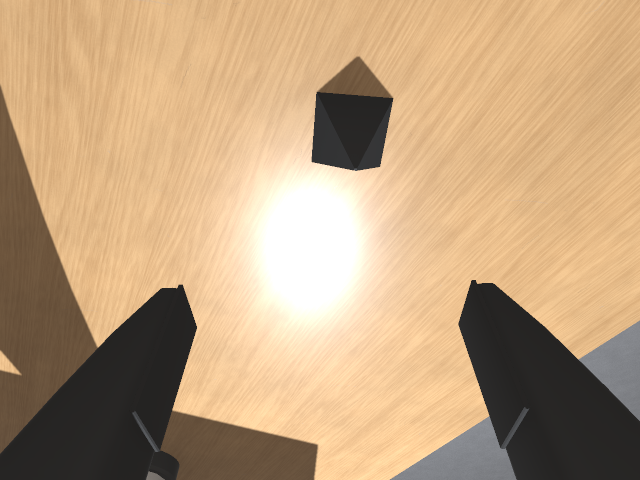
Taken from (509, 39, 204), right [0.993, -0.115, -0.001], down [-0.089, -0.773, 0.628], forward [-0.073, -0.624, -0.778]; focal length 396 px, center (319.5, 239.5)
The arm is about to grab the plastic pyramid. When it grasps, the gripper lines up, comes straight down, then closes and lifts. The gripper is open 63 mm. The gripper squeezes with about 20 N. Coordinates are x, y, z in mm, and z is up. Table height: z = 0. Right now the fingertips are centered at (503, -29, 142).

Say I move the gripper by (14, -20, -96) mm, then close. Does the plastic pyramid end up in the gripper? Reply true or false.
false

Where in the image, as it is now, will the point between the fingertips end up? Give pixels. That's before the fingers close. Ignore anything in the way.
(360, 170)

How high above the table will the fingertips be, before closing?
46 mm

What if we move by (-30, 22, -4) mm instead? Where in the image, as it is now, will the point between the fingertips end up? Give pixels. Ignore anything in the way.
(172, 230)
